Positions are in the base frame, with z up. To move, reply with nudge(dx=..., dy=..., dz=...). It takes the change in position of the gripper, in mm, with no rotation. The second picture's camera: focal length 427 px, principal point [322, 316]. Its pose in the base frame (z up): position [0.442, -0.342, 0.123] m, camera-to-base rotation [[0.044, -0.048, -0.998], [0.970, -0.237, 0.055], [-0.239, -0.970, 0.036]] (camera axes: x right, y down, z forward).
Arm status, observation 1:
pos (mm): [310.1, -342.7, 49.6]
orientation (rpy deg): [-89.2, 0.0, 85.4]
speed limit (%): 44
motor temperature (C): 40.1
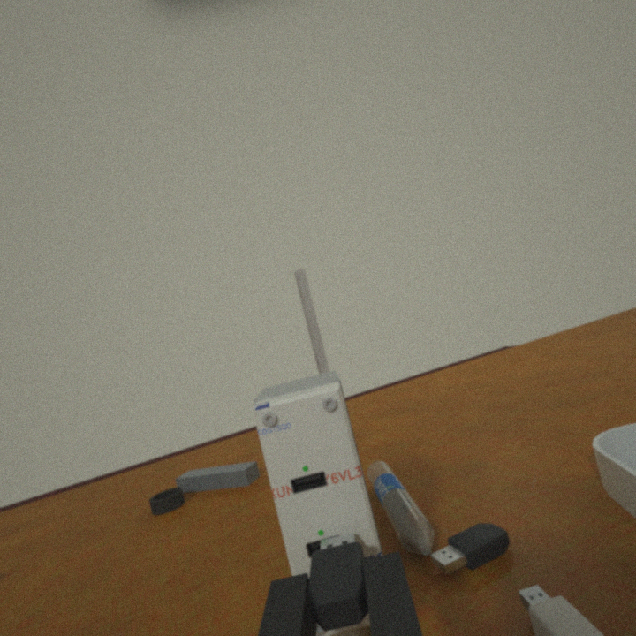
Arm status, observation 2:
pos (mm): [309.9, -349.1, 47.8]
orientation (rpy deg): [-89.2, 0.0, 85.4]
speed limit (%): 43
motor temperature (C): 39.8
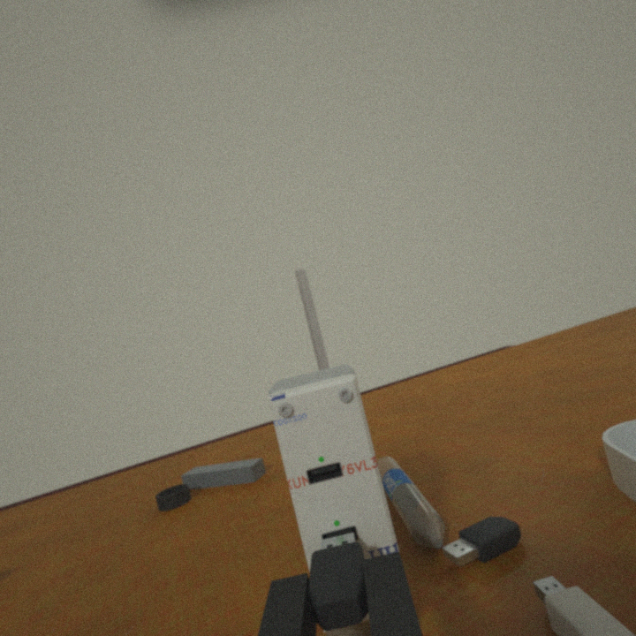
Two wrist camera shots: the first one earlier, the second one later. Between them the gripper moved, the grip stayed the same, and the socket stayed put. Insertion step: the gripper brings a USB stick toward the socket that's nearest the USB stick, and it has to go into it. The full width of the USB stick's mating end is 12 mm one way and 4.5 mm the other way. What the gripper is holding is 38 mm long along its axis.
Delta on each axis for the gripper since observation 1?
[-0.2, -6.4, -1.8]
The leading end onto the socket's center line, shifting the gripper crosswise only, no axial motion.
nudge(dx=0.0, dy=0.8, dz=0.3)
